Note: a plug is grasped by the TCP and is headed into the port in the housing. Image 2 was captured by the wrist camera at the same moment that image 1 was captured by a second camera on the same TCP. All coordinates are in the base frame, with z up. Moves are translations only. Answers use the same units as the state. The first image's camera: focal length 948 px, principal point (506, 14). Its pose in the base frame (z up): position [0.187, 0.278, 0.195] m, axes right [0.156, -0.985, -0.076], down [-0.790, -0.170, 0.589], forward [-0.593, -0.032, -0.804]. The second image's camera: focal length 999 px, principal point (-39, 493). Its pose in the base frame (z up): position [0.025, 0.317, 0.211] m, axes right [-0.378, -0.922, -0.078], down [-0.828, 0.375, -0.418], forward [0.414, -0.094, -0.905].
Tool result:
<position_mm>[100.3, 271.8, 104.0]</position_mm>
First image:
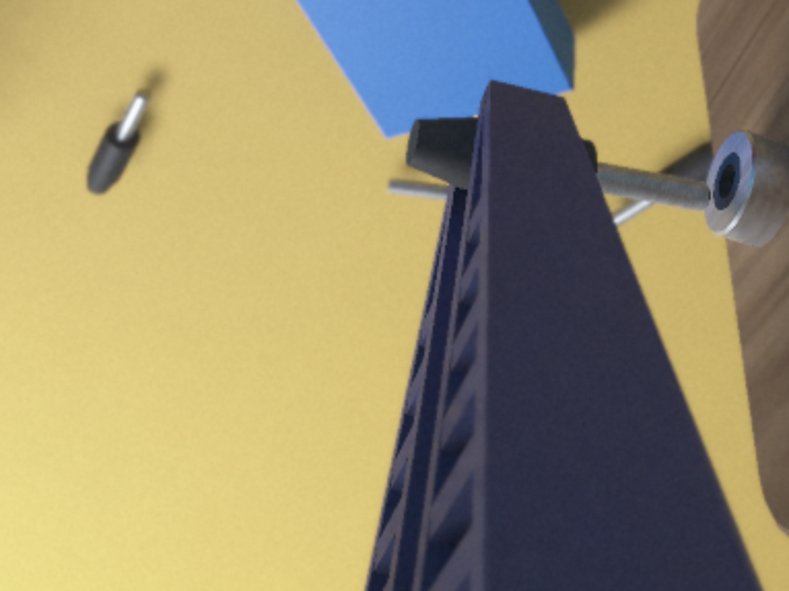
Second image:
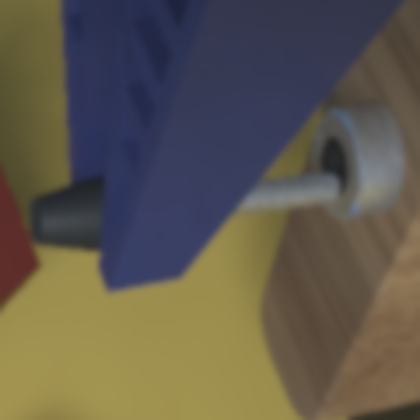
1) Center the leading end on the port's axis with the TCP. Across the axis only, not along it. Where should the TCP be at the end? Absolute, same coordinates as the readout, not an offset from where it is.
[103.8, 271.2, 103.7]
